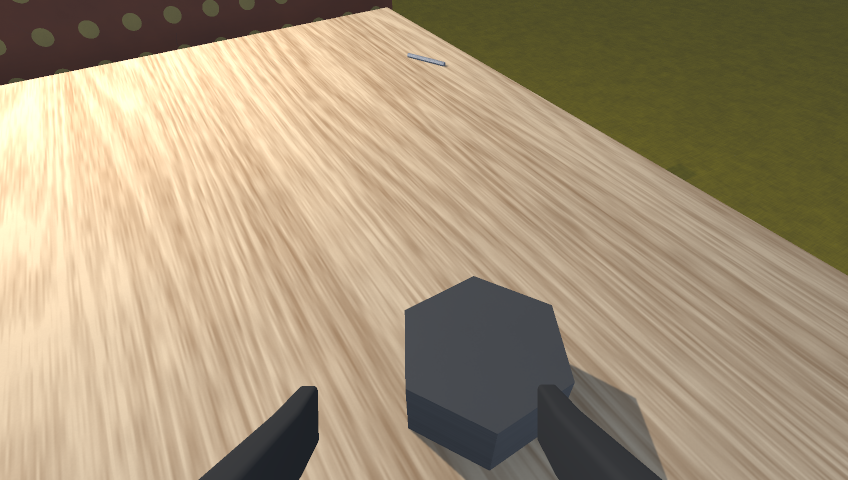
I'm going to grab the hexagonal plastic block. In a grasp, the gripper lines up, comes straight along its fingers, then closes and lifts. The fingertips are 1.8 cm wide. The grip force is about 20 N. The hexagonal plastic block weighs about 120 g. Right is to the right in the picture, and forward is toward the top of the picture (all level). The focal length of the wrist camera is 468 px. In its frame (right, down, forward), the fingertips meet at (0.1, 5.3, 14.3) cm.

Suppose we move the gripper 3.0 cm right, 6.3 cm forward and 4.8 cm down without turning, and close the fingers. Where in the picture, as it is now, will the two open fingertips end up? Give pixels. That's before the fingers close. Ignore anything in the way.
(420, 333) and (561, 332)

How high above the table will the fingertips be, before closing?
1.5 cm

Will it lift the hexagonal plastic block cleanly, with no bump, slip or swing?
No.

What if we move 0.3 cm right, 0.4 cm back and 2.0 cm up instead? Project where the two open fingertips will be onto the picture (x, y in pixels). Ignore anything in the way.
(313, 394) and (561, 393)

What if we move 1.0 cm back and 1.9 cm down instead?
(323, 473) and (533, 472)

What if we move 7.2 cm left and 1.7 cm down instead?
(108, 439) and (310, 438)

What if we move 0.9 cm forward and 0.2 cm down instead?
(324, 390) and (531, 388)

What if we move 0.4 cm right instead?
(330, 414) and (549, 413)

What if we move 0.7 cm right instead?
(341, 414) and (560, 413)

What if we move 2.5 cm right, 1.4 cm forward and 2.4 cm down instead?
(404, 408) and (589, 407)

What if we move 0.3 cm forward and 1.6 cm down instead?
(327, 427) and (528, 426)
